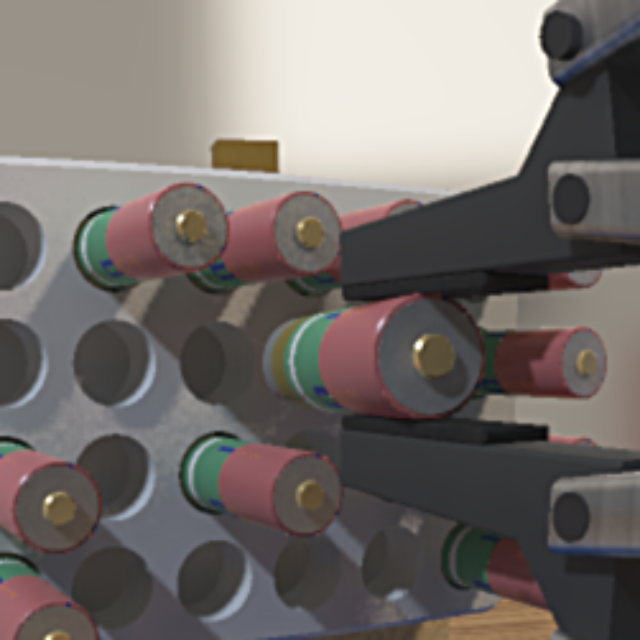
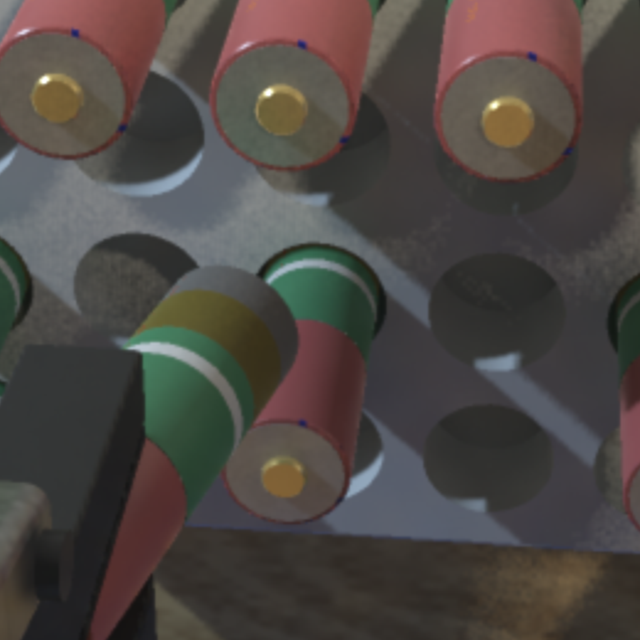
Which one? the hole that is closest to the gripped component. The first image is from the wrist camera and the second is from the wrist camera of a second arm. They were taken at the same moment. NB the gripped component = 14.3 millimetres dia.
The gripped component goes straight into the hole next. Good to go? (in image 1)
Not yet. Tilt the gripped component's tail end 13° away from the viewer, pivoting on its leading end. Shift the gripped component 4.4 mm away from the viewer. Then guide it straight in.

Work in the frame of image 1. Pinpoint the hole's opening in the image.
(218, 363)

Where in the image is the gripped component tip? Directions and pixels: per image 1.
(305, 363)

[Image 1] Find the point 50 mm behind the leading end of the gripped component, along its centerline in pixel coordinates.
(431, 356)

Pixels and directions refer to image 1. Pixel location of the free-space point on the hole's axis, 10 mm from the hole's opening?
(241, 363)

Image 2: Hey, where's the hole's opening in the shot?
(318, 142)

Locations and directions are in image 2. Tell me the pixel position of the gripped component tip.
(232, 327)

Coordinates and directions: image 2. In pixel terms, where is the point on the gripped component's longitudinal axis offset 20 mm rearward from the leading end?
(154, 431)

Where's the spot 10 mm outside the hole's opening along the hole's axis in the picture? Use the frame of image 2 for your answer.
(309, 182)

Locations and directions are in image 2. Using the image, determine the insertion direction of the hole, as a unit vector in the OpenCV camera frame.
[0.07, -0.55, 0.83]

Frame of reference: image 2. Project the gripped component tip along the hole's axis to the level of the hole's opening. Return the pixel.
(281, 139)

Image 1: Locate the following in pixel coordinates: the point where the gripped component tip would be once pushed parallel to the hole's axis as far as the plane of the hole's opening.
(198, 362)
